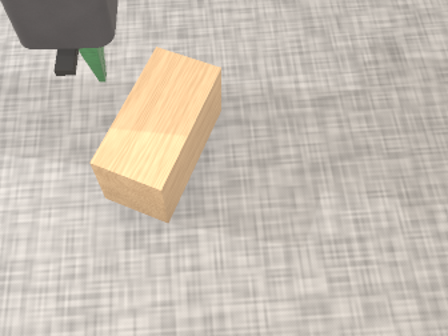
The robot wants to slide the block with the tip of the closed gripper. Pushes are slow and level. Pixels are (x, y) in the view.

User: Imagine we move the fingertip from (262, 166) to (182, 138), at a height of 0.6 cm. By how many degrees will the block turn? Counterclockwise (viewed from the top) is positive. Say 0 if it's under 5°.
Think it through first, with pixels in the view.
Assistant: In the view, it goes mostly left.
The center of mass is at (162, 134). Projected to the push's height, it's at (165, 149).
The push's line passes above the center of mass.
Pushing left, above the center of mass, turns it counterclockwise.
Answer: 22
